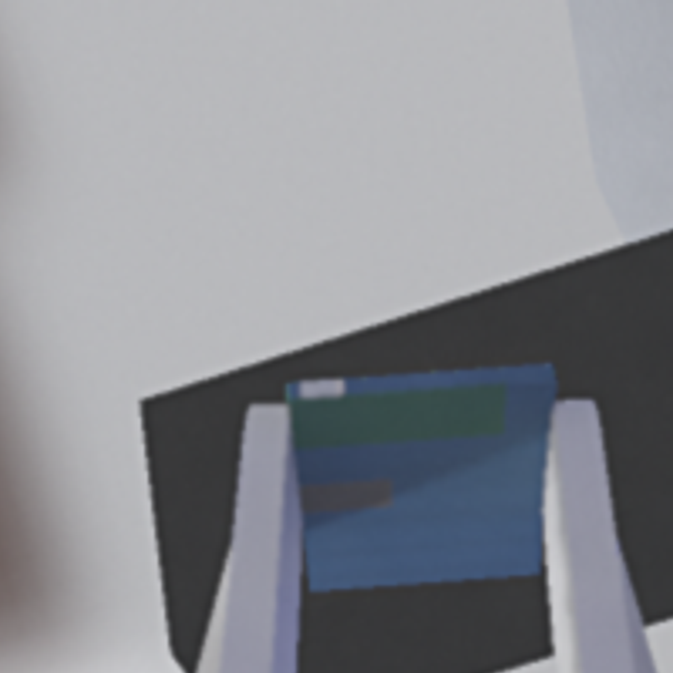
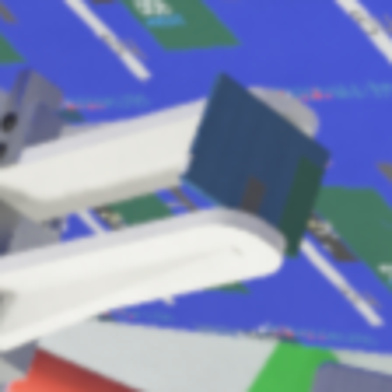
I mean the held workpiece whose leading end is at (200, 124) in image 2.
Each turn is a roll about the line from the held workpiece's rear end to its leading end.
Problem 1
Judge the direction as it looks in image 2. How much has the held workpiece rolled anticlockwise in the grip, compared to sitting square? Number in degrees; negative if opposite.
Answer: -4
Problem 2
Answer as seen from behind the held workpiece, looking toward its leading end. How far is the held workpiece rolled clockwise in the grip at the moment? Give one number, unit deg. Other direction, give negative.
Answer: -4
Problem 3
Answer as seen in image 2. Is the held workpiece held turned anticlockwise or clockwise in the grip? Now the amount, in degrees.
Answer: 4 degrees clockwise
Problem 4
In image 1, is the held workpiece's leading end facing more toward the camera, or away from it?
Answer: away
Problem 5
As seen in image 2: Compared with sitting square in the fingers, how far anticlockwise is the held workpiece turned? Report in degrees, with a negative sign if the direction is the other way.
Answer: -4
